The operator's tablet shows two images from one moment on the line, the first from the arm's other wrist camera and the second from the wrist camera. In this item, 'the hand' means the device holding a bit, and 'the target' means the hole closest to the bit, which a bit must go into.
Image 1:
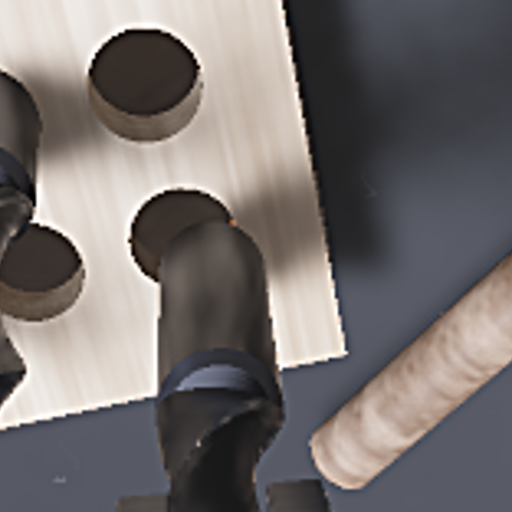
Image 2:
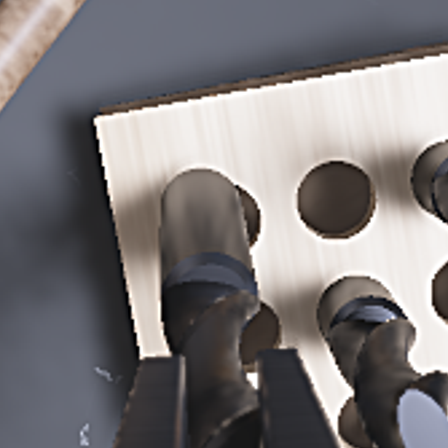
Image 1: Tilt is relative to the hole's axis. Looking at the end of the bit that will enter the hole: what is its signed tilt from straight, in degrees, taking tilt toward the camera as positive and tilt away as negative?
-10.1°
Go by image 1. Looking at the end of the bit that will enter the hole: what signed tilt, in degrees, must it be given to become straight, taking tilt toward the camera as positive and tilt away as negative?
10.1°
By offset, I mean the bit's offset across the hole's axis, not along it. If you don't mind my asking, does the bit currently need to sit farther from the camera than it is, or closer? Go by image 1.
closer
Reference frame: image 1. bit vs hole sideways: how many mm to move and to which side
3.0 mm, left
